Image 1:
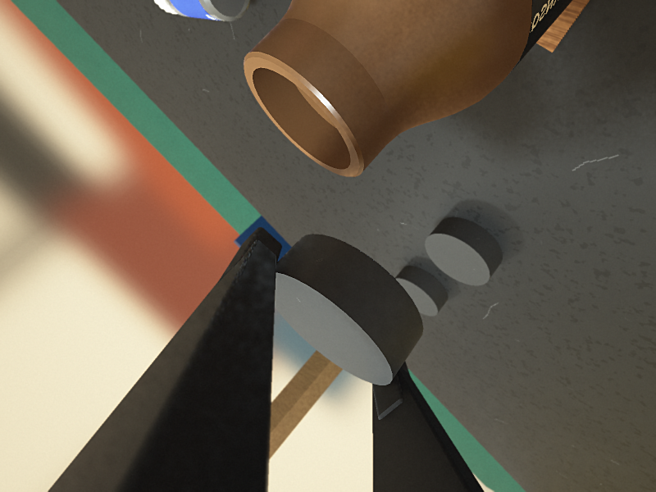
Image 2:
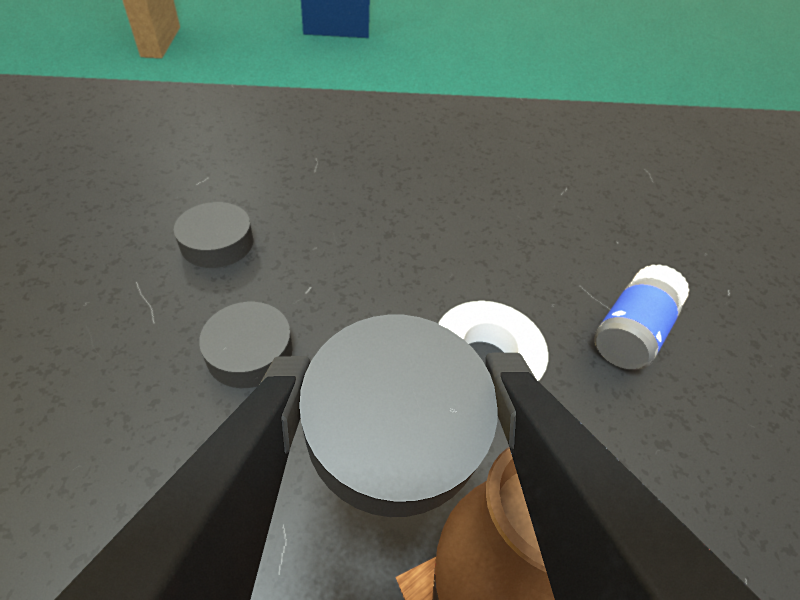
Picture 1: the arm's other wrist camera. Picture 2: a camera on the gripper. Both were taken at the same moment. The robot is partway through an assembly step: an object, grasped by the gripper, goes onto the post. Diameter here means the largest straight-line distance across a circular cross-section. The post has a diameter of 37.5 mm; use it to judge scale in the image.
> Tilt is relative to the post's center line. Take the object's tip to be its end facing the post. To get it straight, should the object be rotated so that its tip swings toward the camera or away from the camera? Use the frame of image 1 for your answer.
Toward the camera

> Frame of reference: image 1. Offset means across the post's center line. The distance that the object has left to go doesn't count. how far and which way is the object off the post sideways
39 mm right

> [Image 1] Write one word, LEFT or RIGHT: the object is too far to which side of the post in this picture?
RIGHT

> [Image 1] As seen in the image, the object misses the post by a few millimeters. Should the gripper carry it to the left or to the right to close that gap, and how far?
To the left, 39 mm

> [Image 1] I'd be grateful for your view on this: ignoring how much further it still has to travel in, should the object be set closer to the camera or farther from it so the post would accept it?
closer

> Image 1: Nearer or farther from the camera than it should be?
farther

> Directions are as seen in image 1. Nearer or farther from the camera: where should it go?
nearer

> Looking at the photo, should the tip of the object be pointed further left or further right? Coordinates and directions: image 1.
It should be pointed further left.
